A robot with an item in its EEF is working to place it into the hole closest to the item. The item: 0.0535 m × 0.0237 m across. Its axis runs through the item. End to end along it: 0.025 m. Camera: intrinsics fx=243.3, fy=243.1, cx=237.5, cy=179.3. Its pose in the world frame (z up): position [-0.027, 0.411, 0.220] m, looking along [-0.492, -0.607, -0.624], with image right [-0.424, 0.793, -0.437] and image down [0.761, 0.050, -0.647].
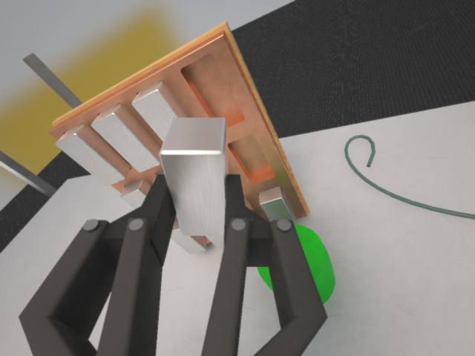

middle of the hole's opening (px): (215, 96)
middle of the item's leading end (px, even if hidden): (204, 164)
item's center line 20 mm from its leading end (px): (200, 193)
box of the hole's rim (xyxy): [179, 52, 246, 131]
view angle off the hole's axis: 26 degrees
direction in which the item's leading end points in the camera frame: [0.00, -0.69, 0.72]
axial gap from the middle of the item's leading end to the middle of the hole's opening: 77.7 mm
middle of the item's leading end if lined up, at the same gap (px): (204, 165)
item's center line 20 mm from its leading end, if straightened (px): (200, 193)
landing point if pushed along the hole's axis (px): (215, 95)
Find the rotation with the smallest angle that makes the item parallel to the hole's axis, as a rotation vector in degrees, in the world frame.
[0, 0, 0]
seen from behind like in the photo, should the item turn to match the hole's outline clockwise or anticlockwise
anticlockwise
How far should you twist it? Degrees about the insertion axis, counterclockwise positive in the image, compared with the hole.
+26
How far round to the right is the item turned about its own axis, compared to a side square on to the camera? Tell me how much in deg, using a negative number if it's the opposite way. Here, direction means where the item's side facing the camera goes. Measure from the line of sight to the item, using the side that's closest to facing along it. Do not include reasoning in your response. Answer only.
-12
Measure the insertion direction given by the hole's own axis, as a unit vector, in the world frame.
[-0.88, -0.47, 0.00]
